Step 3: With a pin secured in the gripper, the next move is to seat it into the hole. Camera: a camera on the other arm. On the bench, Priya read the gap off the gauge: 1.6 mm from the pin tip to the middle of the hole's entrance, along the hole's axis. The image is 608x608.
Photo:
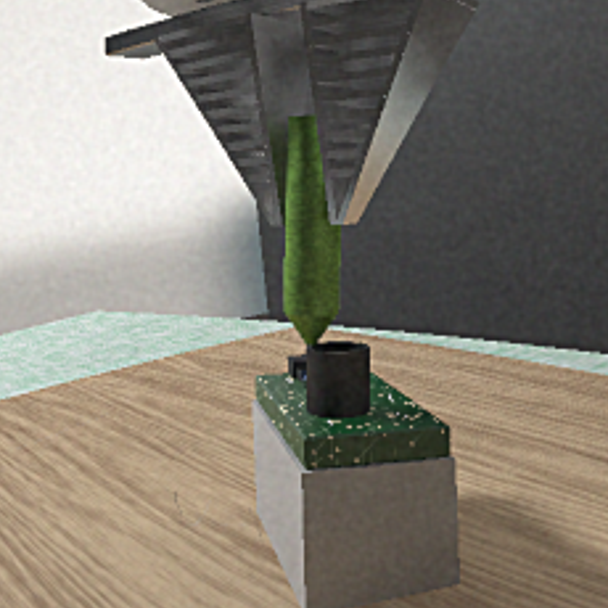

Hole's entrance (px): (337, 346)
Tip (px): (310, 343)
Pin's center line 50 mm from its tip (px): (315, 144)
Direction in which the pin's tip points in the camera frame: [-0.03, 0.94, 0.35]
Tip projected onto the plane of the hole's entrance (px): (310, 350)
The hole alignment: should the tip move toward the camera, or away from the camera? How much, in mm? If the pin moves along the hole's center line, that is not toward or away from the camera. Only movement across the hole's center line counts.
Unclear from this view: probably between 2.0 mm toward and 15.0 mm away. A closer look or another angle would help.
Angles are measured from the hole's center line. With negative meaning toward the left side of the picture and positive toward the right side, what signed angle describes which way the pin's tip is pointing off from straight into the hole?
-2°
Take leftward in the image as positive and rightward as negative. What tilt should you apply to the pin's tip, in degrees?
-2°
